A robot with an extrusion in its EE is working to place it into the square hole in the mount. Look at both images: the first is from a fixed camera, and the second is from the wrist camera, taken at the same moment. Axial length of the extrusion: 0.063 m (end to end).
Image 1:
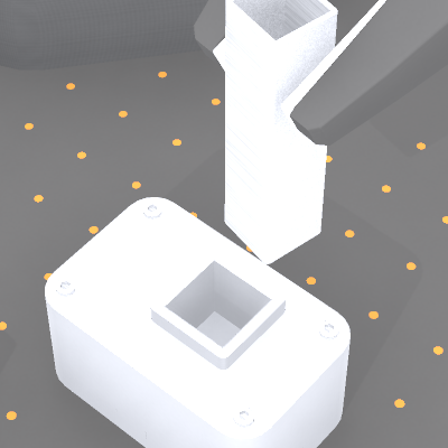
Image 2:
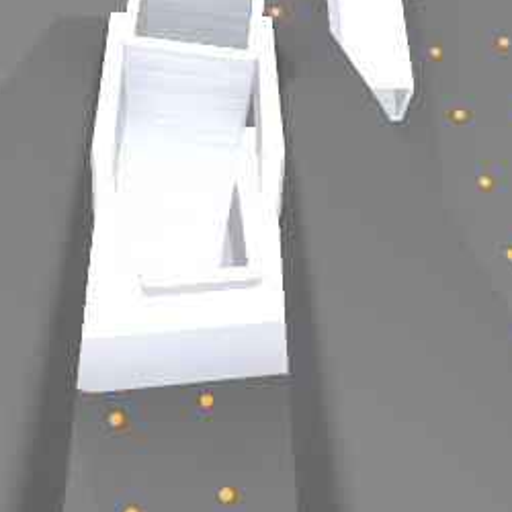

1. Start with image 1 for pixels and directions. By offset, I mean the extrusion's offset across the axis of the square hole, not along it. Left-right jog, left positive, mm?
11.3 mm

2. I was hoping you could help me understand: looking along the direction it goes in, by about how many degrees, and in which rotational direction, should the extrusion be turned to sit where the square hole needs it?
13° counterclockwise

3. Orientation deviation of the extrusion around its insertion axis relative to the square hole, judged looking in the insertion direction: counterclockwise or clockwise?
clockwise

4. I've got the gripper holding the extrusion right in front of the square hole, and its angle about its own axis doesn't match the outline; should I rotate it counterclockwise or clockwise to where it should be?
Rotate it 13° counterclockwise.

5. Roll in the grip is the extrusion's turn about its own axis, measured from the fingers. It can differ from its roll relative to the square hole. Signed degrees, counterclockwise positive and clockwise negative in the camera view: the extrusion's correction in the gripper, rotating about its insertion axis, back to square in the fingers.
6°

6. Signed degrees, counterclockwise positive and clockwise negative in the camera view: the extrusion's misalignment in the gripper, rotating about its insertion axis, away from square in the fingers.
-6°

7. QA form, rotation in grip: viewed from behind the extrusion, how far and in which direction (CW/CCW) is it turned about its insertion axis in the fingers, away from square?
6° CW

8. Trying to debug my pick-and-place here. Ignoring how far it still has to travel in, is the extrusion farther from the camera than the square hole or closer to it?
Farther

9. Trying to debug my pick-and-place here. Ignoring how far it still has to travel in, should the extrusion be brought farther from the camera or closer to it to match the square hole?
Closer

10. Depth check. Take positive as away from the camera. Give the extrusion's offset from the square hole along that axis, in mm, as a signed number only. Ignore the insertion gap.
+4.6
